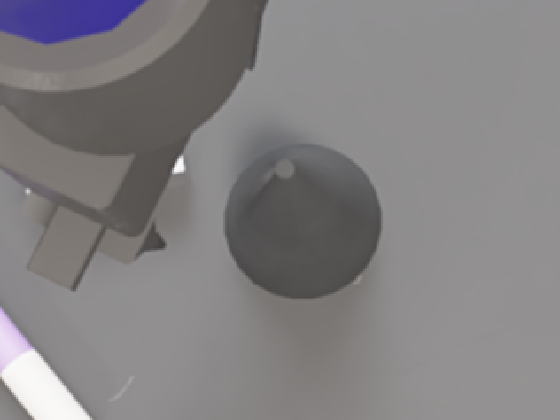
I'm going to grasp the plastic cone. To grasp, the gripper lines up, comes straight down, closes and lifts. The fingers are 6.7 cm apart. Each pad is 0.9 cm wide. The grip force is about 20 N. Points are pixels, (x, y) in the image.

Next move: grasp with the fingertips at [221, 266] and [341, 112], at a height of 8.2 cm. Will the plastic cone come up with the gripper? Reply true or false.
true
